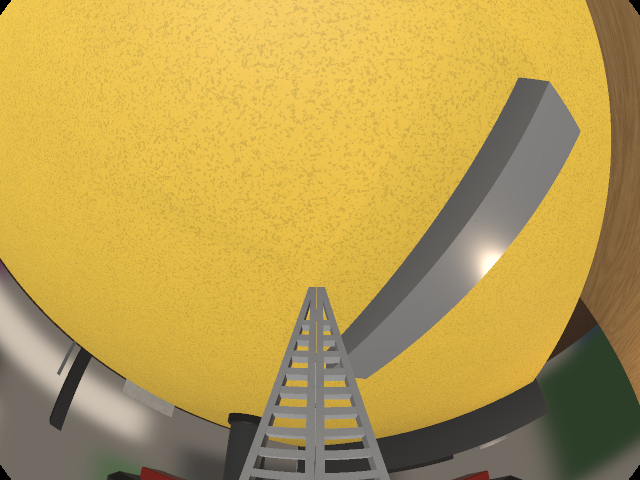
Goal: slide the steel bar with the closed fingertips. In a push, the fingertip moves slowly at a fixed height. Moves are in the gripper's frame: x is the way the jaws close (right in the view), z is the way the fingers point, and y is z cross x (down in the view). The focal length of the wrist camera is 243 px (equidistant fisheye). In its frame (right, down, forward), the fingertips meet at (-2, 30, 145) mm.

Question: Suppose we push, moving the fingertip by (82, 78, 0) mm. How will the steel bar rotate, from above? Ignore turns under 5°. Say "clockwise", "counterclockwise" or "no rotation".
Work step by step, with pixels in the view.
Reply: The push goes from (316, 289) to (409, 347).
In the view, it goes mostly right.
The center of mass is at (439, 275).
The push's line passes below the center of mass.
Pushing right, below the center of mass, turns it counterclockwise.
Answer: counterclockwise

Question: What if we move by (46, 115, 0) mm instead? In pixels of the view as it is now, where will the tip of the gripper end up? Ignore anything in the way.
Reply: (363, 368)

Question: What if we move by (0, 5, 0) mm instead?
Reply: (316, 294)

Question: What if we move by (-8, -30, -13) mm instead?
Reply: (300, 265)
